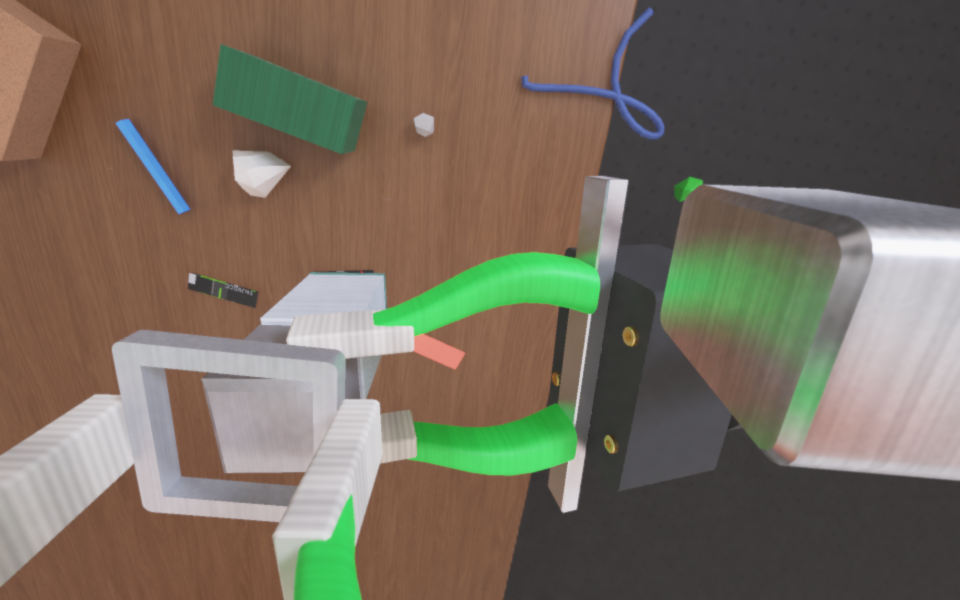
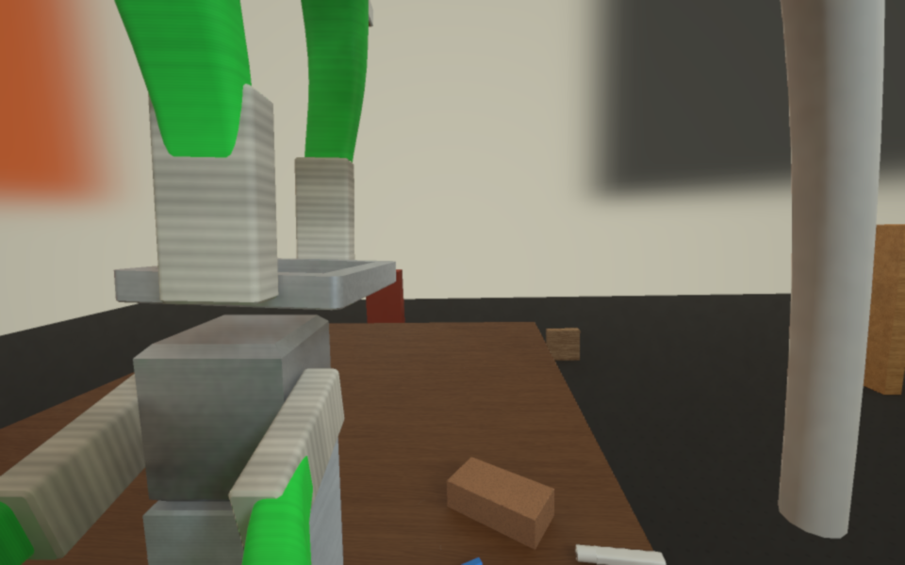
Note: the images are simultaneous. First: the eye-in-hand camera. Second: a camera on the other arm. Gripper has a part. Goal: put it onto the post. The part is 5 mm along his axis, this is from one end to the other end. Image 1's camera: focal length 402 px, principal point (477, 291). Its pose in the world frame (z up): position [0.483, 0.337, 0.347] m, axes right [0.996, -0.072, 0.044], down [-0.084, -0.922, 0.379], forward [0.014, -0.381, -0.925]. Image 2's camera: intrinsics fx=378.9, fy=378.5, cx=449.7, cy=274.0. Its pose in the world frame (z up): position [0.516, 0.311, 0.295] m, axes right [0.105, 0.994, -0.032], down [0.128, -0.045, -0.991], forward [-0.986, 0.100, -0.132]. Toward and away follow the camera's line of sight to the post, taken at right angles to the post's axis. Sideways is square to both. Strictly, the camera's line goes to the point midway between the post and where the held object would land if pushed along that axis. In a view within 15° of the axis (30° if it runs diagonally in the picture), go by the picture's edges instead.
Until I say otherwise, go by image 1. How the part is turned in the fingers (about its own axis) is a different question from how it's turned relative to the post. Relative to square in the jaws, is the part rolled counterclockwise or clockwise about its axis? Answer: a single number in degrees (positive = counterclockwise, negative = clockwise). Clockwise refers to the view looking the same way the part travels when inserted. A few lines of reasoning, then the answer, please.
Across its leading end, its midline runs from (149, 415) to (344, 433)
Square in the fingers, that would run from (151, 423) to (344, 426)
So it's rolled about 5° clockwise
Final answer: -5

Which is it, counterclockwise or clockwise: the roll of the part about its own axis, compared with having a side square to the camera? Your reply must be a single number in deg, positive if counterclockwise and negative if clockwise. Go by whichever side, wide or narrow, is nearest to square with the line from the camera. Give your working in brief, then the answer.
Across its leading end, its midline runs from (149, 415) to (344, 433)
Square to the camera, that would run from (159, 370) to (328, 473)
So it's rolled about 34° counterclockwise
Final answer: 34

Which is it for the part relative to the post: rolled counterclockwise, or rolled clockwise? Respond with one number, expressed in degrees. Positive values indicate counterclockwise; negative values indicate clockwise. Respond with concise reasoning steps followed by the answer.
Across its leading end, its midline runs from (149, 415) to (344, 433)
Matched to the post, that would run from (151, 423) to (344, 426)
So it's rolled about 5° clockwise
Final answer: -5

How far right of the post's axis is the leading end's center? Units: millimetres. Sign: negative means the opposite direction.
-4.4

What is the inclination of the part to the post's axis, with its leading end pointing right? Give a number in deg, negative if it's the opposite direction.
2

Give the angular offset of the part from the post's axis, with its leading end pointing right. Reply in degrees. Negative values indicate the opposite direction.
2

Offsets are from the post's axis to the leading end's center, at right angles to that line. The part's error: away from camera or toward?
Toward the camera.

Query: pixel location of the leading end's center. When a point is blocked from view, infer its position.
(248, 424)

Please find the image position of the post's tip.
(268, 433)

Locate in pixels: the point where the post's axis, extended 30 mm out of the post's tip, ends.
(181, 568)

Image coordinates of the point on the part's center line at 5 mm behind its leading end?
(234, 442)

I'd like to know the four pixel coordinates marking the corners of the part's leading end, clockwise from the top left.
(134, 327), (346, 349), (343, 505), (162, 490)

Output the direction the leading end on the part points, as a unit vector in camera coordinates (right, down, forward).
[-0.01, -0.33, 0.94]

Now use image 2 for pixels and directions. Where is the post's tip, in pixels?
(246, 327)

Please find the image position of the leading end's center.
(285, 289)

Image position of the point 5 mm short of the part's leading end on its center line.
(284, 265)

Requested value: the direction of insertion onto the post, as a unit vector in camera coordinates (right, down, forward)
[0.00, 0.99, 0.13]

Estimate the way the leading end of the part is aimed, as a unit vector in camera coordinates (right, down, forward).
[-0.02, 0.99, 0.10]

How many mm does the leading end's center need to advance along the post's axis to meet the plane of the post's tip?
8.1 mm

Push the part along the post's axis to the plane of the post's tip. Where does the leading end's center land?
(287, 328)

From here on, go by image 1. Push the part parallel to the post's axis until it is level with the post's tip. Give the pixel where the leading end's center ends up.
(266, 399)

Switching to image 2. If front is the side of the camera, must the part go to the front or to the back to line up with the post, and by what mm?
To the back, 4.9 mm.

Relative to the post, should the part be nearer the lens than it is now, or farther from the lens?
Farther

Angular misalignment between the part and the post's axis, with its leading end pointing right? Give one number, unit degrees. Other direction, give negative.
-2

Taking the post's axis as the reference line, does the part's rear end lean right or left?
Right

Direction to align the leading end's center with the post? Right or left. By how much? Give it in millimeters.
7.6 mm left

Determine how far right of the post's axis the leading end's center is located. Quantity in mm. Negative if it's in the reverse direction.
7.6
